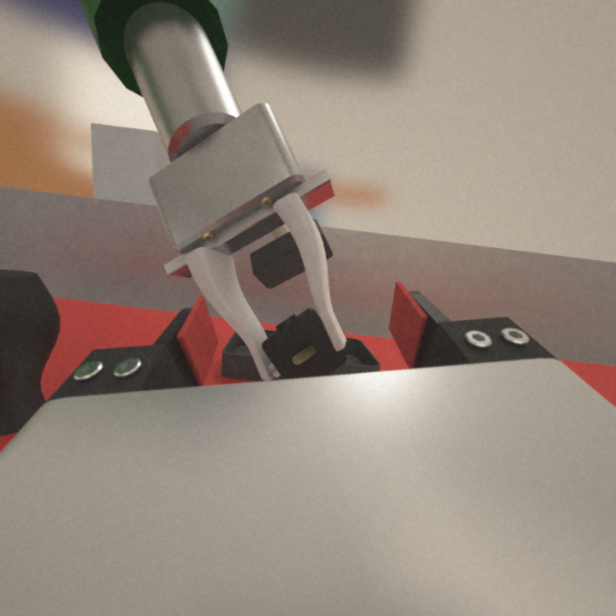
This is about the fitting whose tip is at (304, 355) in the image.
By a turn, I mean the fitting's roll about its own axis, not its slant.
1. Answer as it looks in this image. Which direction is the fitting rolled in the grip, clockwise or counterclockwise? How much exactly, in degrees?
Counterclockwise, 7.9 deg

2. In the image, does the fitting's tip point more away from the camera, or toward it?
Toward

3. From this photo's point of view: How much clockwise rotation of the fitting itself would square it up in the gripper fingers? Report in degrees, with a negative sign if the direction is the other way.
7.9

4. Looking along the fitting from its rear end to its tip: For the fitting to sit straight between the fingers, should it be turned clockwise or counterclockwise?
Counterclockwise
